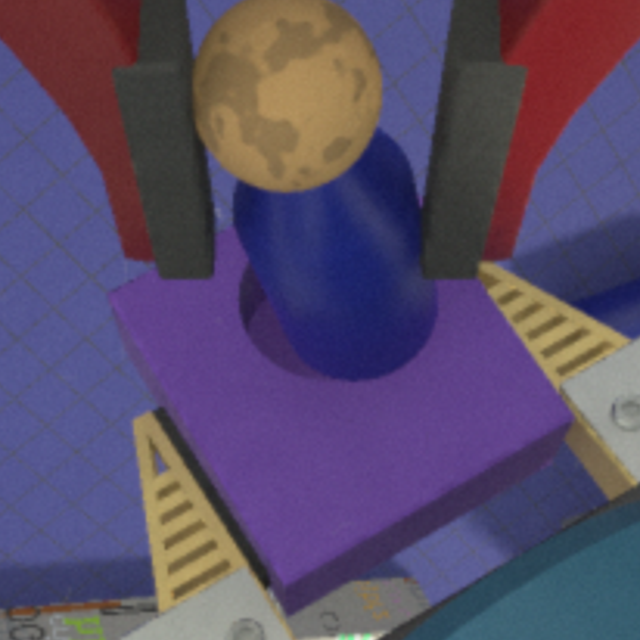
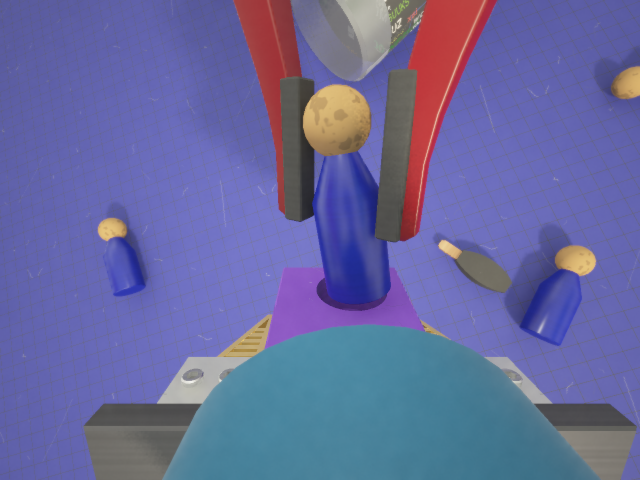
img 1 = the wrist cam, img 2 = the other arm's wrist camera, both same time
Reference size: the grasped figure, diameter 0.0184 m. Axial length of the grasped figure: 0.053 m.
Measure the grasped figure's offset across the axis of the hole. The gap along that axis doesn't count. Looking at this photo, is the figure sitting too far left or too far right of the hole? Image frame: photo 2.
It's sitting too far right.
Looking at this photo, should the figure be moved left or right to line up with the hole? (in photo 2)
It should be moved left.
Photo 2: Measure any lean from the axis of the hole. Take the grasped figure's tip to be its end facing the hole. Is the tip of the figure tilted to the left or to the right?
The tip is tilted to the right.
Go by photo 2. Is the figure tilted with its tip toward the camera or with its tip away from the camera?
It's tilted 3° with its tip toward the camera.
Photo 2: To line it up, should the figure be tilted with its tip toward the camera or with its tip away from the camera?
Tilt it 3° with its tip away from the camera.
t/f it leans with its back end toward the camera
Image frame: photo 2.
false
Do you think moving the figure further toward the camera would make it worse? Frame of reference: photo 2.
Yes
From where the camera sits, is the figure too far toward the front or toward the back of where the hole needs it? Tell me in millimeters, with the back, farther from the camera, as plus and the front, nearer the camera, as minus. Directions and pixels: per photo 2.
-4.6 mm
